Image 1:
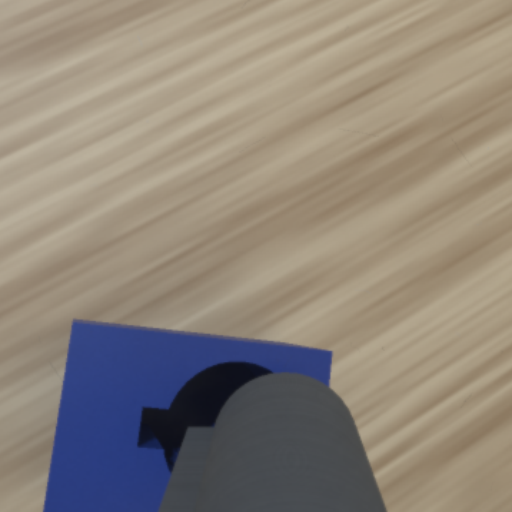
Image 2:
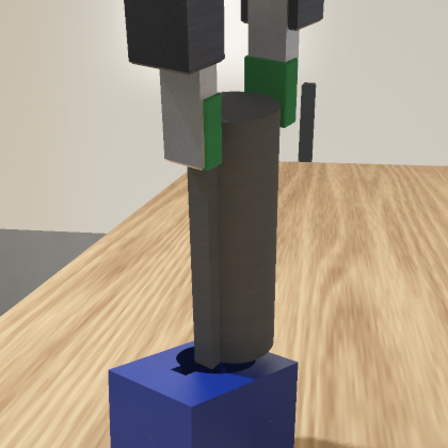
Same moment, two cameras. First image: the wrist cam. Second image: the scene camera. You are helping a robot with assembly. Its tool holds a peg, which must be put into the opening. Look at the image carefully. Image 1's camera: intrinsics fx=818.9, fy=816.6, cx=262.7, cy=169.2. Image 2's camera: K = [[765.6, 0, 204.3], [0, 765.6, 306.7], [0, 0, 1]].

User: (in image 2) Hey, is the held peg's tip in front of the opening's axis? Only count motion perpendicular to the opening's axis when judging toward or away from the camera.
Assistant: No

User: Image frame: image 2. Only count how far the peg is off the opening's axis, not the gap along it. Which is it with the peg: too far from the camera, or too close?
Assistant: Too far from the camera, 8 mm.

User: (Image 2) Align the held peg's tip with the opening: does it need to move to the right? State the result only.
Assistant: No

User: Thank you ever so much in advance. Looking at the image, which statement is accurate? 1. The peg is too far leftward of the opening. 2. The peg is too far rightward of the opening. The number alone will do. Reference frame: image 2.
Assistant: 2

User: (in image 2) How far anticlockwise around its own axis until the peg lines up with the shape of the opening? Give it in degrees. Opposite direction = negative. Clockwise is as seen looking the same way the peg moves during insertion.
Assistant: -8

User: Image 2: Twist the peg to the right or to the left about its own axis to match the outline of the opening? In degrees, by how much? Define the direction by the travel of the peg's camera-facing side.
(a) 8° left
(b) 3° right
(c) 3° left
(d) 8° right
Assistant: a

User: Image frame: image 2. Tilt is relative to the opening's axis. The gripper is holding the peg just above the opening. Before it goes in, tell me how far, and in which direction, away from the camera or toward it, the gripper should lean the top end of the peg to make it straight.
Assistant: 15 degrees, away from the camera

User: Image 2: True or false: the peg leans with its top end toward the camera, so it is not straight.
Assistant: True

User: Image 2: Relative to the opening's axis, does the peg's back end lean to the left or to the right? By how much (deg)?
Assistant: 2° left

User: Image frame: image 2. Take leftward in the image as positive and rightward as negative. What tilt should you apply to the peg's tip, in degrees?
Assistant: 2°
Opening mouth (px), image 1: (235, 435)
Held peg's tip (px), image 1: (285, 446)
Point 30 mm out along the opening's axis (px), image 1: (260, 455)
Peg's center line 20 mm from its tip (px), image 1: (286, 472)
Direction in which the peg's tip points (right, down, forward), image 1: [0.01, 0.03, 1.00]
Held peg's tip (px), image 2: (234, 339)
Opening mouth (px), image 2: (216, 358)
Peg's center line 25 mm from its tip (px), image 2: (234, 295)
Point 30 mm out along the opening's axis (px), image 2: (216, 297)
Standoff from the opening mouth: 7 mm
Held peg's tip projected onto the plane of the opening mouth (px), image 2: (234, 352)
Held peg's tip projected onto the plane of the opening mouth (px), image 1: (279, 441)

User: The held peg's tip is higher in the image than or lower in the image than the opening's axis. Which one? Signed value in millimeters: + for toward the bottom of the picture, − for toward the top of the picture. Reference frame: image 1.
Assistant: 2
